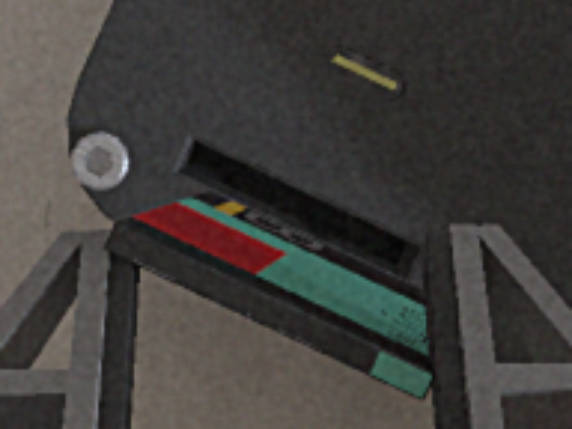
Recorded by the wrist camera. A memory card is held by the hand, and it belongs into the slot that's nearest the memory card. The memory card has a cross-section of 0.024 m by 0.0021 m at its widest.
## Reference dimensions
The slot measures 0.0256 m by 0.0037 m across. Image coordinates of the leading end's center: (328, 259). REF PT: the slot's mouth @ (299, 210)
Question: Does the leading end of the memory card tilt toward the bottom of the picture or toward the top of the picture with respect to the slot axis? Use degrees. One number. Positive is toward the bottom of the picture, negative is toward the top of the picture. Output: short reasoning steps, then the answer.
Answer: Leading end at (328, 259)
30 mm back along its center line: (271, 307)
If it were straight, that would be at (343, 309)
The difference has a component of 1.0 px toward the top of the picture
At about 14.5 px/mm, that's 1.0 / 14.5 = 0.1 mm
Its tail end leans asin(0.1 / 30) = 0° that way
Answer: 0
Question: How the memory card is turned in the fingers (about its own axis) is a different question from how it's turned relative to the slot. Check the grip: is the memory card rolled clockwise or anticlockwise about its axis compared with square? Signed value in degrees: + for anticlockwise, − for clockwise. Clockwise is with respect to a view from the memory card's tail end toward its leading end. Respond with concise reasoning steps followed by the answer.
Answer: Across its leading end, its midline runs from (206, 201) to (454, 317)
Square in the fingers, that would run from (194, 258) to (467, 259)
So it's rolled about 25° clockwise
Answer: -25
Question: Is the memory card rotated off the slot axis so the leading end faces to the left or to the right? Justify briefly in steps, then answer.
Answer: Leading end at (328, 259)
30 mm back along its center line: (271, 307)
If it were straight, that would be at (343, 309)
The difference has a component of 71.4 px to the left
At about 14.66 px/mm, that's 71.4 / 14.66 = 4.9 mm
Its tail end leans asin(4.9 / 30) = 9° that way, so its leading end points to the right
Answer: Right
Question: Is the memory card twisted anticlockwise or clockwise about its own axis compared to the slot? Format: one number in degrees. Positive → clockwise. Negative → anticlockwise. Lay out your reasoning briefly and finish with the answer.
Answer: Across its leading end, its midline runs from (206, 201) to (454, 317)
Matched to the slot, that would run from (207, 198) to (452, 320)
So it's rolled about 1° anticlockwise
Answer: -1
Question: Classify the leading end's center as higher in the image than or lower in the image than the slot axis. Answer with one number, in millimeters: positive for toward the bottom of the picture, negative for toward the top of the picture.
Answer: 2.6
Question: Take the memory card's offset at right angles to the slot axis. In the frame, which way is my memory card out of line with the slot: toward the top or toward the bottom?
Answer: bottom
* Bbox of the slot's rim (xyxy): [177, 139, 422, 280]
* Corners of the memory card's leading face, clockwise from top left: (210, 191), (459, 306), (449, 328), (201, 212)
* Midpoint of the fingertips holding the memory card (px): (280, 247)
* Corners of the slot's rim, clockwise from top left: (192, 139), (422, 248), (406, 280), (177, 172)
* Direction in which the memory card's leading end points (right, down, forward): [0.19, -0.13, 0.97]
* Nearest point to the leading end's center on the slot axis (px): (303, 229)
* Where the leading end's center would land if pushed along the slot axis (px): (322, 235)
